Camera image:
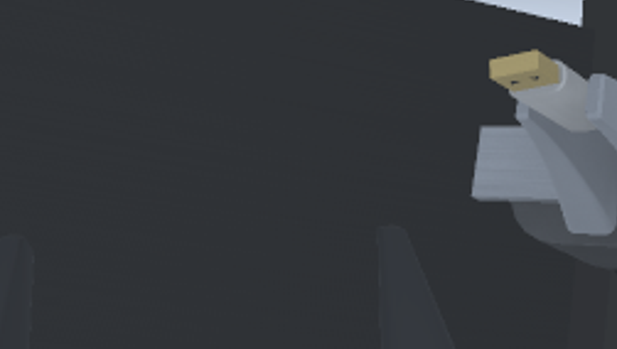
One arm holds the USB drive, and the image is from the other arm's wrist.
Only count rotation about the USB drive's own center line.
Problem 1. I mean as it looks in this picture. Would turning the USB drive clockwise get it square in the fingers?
yes
